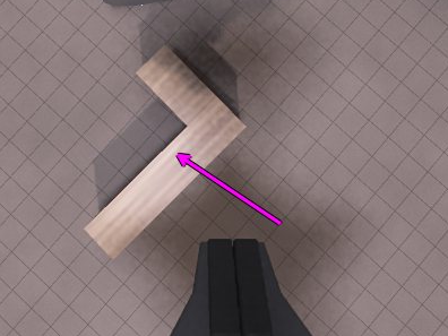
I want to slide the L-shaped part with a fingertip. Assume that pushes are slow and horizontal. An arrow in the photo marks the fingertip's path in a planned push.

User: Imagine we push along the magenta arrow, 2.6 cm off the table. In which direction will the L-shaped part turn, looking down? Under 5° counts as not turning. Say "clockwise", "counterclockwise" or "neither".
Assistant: neither

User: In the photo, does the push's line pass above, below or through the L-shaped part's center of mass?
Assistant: Through it

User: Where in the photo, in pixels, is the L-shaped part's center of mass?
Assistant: [170, 146]

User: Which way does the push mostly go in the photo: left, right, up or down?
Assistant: left
